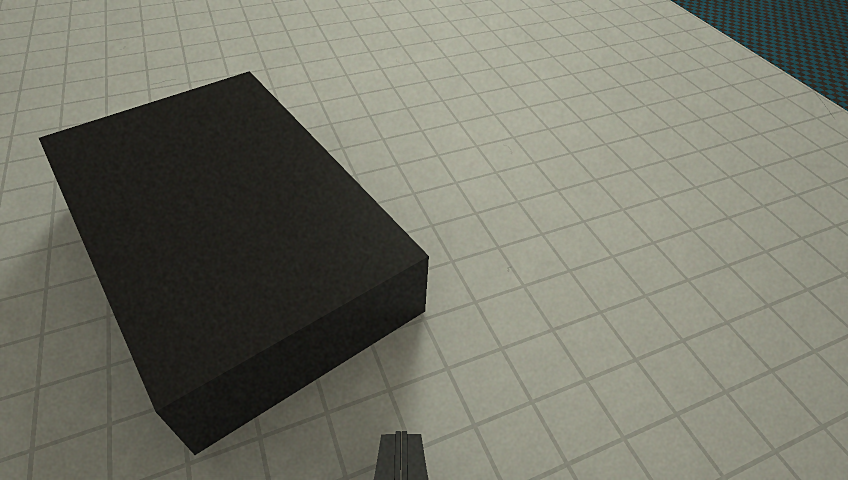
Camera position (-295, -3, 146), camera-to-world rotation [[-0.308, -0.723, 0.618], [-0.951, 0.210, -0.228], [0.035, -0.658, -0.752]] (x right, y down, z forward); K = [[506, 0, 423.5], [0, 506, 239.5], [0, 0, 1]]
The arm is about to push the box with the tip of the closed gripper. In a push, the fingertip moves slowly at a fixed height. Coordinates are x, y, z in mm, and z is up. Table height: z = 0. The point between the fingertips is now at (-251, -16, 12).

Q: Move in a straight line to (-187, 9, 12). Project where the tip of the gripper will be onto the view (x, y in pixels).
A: (272, 280)

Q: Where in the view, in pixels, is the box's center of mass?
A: (227, 222)

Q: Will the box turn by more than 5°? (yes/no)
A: no

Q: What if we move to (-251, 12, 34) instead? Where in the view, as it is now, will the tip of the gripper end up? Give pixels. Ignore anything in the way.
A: (276, 453)

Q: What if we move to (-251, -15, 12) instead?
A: (397, 450)

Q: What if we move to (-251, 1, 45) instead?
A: (321, 416)

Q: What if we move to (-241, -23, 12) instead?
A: (414, 404)
